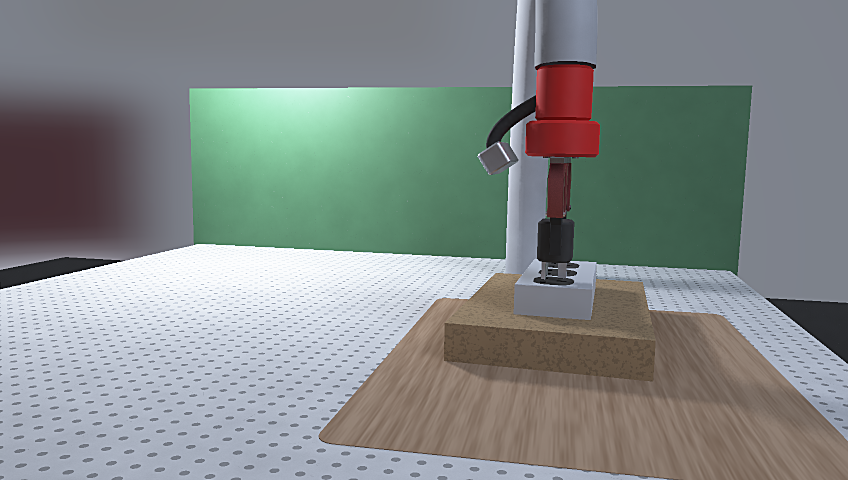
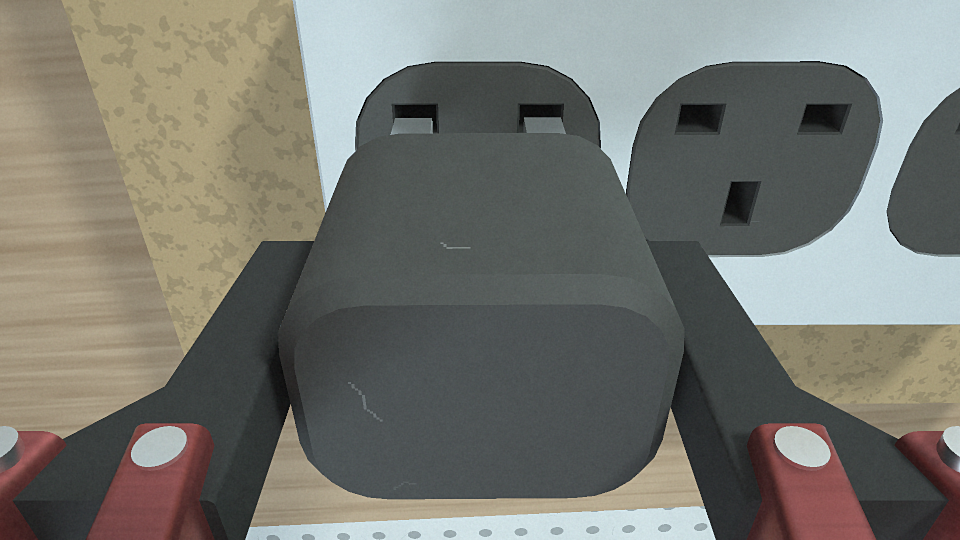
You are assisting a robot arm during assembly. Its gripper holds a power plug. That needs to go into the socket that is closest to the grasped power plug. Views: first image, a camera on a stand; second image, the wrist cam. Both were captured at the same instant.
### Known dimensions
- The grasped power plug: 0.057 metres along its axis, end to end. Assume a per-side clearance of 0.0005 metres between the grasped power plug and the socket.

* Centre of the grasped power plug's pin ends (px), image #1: (554, 277)
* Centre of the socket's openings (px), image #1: (553, 280)
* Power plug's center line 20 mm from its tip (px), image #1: (555, 257)
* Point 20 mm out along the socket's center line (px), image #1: (554, 260)
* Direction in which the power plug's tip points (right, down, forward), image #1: [-0.02, 0.99, 0.13]
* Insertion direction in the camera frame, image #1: [-0.02, 0.99, 0.13]
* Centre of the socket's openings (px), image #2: (477, 168)
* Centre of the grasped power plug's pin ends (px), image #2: (478, 177)
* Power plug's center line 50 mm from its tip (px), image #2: (481, 367)
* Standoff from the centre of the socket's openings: 3 mm
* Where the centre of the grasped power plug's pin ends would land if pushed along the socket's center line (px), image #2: (478, 170)
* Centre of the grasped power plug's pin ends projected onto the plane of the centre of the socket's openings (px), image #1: (554, 280)
